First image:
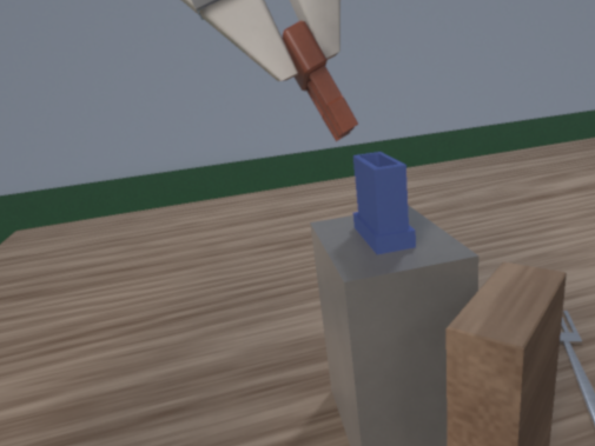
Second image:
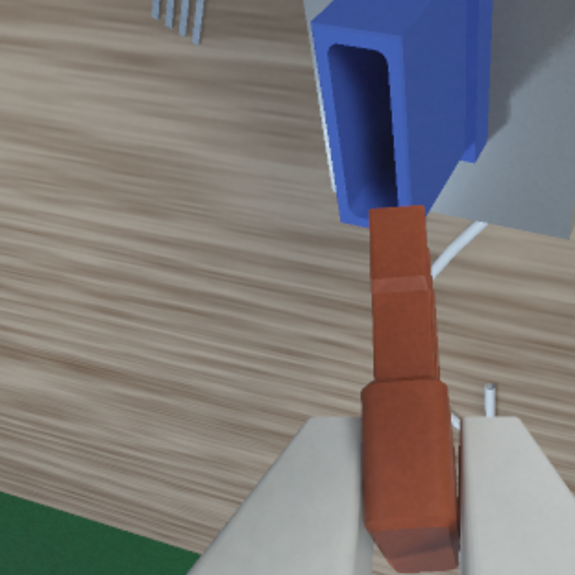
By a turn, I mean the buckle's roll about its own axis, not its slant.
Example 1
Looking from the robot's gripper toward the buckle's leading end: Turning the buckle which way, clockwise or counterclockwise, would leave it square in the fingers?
Clockwise
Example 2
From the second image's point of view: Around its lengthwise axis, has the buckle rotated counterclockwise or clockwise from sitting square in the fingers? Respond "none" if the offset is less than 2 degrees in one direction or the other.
Counterclockwise
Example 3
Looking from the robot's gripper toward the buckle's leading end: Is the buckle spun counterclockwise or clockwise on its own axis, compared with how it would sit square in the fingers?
Counterclockwise
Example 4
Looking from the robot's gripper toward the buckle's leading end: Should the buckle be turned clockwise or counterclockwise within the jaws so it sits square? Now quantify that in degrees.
Clockwise, 3 degrees
